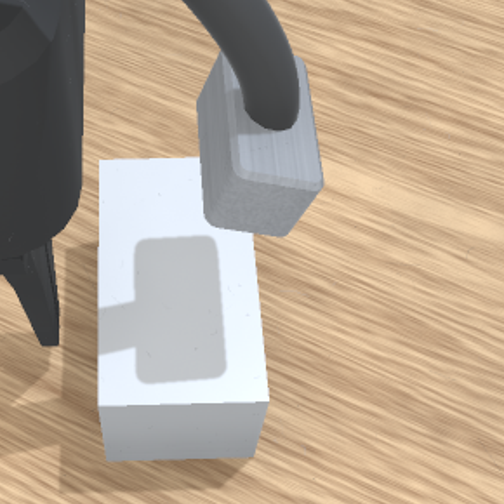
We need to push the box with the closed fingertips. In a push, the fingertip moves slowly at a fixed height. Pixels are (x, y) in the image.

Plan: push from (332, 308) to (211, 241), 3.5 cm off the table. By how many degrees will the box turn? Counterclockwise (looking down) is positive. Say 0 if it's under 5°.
18

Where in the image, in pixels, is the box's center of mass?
(176, 308)
